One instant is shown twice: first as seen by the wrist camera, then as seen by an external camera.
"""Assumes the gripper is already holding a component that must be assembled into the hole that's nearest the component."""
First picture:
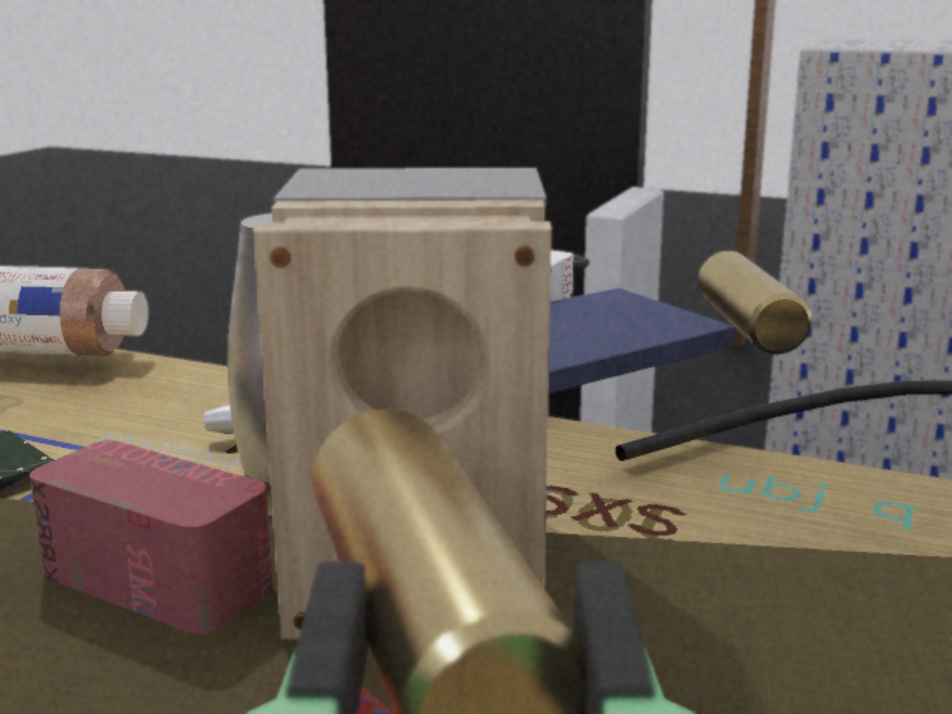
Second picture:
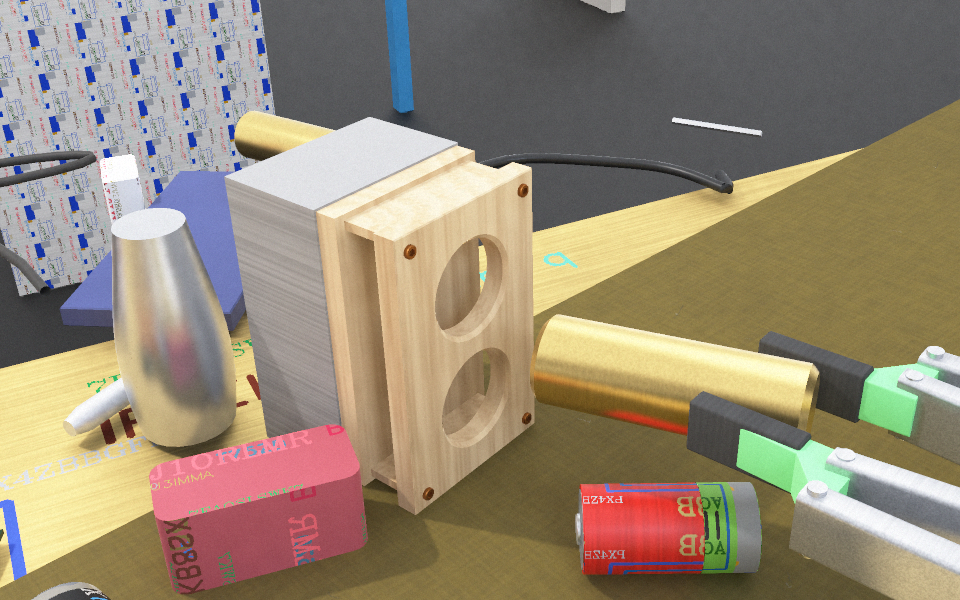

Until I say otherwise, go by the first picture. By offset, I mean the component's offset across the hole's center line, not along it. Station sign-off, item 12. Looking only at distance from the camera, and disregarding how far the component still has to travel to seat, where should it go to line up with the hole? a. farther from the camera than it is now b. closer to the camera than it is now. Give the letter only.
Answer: b
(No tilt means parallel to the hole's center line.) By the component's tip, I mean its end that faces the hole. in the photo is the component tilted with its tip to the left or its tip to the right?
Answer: left
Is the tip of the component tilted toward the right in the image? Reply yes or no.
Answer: no
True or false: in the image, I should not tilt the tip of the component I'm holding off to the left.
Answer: True
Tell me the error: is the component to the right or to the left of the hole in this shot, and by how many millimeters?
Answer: To the left, 2.4 millimeters
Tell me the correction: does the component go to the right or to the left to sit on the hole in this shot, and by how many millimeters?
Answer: To the right, 2.4 millimeters
